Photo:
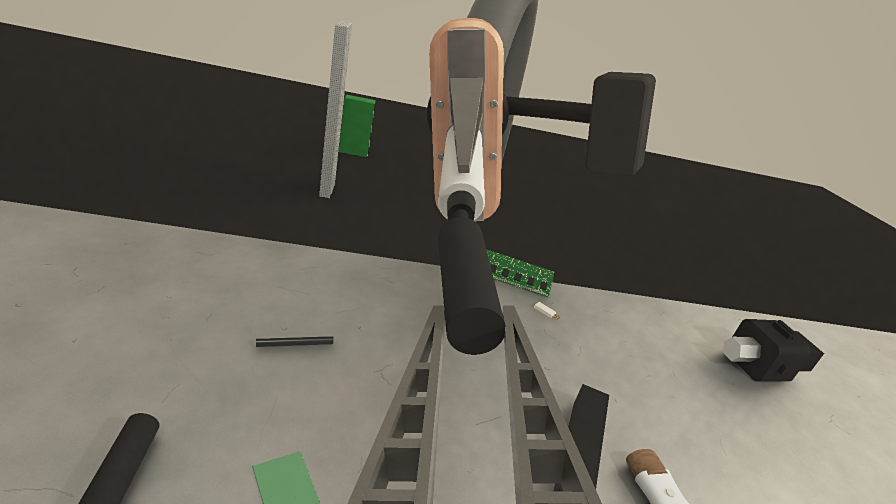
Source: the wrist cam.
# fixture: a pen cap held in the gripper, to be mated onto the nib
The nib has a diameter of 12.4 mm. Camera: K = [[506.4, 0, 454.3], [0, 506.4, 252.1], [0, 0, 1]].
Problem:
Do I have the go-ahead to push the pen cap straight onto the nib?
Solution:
Not yet. Swing the pen cap's back end 5.7 degrees left and 2.4 degrees to the far side, pivoting on its leading end. Then push it straight on.

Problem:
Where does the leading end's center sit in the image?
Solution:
(460, 236)

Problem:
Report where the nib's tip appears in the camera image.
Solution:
(460, 224)

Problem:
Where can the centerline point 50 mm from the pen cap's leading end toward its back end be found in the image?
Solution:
(473, 315)

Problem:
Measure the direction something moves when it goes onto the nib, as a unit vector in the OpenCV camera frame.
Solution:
[0.03, -0.53, 0.85]

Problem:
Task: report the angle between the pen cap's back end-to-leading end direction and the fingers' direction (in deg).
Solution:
5.8 degrees

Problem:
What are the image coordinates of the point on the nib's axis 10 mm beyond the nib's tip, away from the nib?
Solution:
(459, 237)

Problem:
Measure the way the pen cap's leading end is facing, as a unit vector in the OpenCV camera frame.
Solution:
[-0.07, -0.49, 0.87]

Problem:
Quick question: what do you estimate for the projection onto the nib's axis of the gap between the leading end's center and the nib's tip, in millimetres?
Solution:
8.5 mm

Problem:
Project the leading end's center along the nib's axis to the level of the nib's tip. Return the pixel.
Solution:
(460, 225)
